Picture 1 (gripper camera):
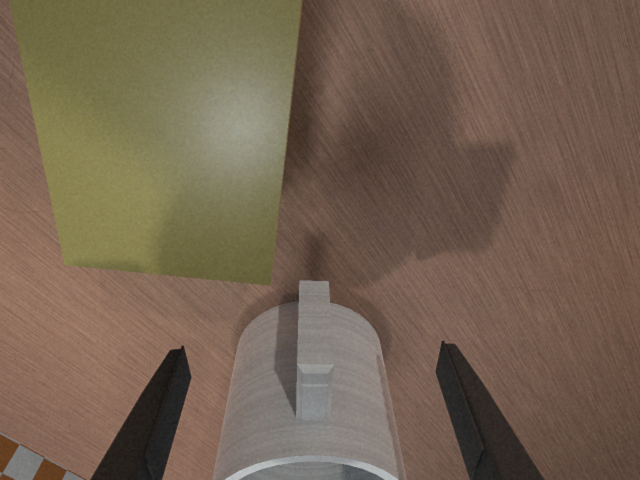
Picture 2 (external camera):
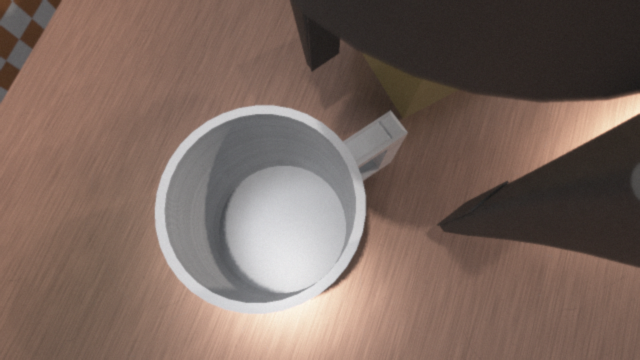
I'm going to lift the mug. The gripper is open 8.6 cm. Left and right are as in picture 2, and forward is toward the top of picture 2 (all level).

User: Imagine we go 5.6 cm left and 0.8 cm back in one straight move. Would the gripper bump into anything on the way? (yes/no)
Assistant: yes
